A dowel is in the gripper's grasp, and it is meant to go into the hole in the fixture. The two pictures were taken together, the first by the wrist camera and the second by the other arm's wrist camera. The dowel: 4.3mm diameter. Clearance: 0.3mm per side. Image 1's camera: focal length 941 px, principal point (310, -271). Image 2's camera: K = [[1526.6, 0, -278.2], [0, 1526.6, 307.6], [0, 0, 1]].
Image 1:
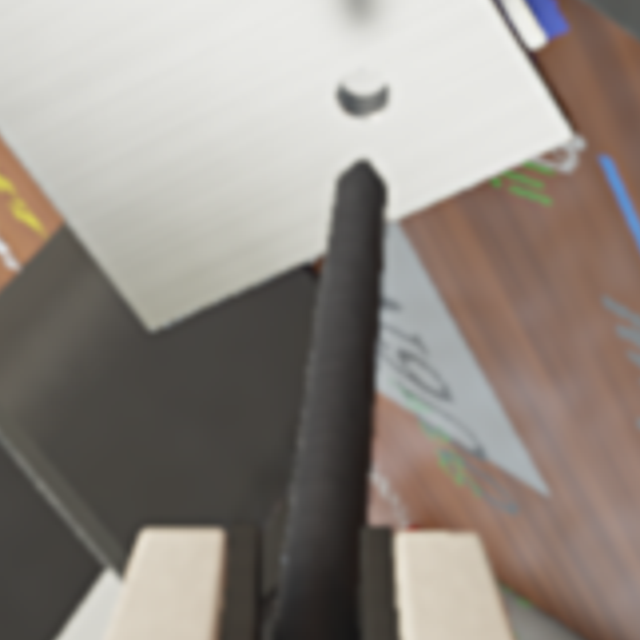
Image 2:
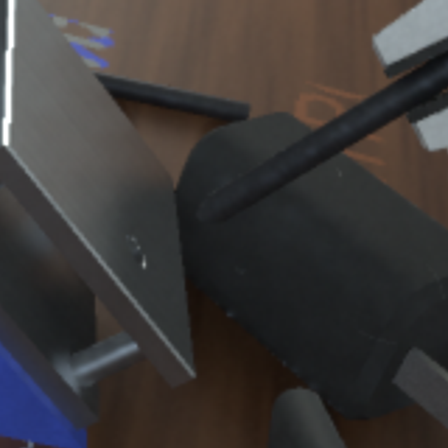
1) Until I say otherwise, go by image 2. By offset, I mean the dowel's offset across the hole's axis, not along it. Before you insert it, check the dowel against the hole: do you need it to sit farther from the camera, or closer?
Closer

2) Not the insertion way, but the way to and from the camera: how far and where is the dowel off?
0.8 mm too far from the camera

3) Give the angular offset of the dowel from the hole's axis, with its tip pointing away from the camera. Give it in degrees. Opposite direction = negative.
+2

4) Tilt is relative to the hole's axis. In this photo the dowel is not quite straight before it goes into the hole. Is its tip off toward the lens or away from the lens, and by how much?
Away from the lens, 2°
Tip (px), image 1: (363, 164)
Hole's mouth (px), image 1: (363, 95)
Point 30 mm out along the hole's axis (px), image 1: (365, 413)
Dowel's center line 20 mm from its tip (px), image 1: (339, 408)
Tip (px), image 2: (199, 218)
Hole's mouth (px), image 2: (136, 250)
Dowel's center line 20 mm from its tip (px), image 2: (329, 139)
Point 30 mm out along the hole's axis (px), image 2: (336, 149)
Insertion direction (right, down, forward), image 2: [-0.75, 0.43, 0.50]
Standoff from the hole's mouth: 9.9 mm
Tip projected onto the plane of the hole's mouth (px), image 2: (137, 249)
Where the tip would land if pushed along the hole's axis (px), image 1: (363, 88)
